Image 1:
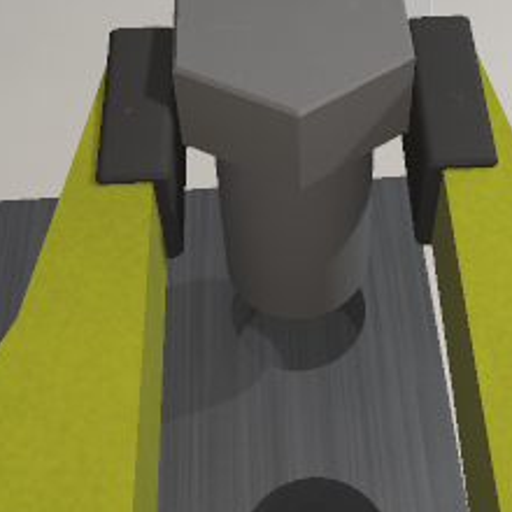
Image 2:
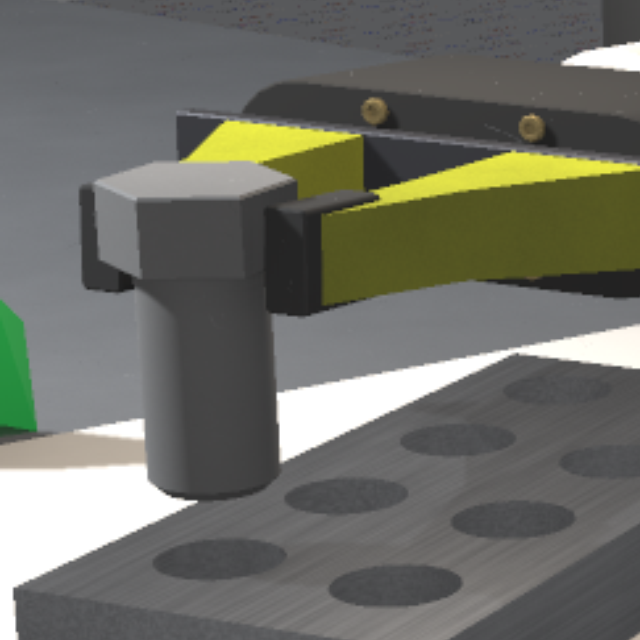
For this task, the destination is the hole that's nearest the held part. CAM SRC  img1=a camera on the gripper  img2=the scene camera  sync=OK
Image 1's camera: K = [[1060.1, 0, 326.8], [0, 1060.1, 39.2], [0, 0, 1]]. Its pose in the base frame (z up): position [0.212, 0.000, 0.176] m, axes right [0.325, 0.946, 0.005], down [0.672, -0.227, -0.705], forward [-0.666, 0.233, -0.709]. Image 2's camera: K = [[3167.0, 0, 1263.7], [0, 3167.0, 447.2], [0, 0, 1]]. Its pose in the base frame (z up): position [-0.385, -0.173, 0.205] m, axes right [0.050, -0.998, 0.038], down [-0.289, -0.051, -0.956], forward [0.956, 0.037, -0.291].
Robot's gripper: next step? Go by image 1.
It's lined up and straight, so push it straight in.
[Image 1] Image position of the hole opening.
(298, 308)
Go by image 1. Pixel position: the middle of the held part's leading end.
(297, 263)
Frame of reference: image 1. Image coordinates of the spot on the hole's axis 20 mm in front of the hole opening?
(296, 239)
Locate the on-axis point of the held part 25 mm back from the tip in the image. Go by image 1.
(294, 162)
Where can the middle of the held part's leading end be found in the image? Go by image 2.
(215, 484)
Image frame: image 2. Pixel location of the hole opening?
(219, 559)
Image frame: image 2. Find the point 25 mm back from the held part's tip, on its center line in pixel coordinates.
(206, 344)
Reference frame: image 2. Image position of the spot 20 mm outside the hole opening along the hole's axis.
(213, 448)
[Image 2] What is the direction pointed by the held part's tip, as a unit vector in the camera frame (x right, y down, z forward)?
[-0.04, 0.95, 0.30]
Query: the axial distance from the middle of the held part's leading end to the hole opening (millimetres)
13 mm
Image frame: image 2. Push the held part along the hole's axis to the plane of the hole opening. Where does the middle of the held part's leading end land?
(220, 559)
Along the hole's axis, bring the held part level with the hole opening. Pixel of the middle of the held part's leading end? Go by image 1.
(298, 308)
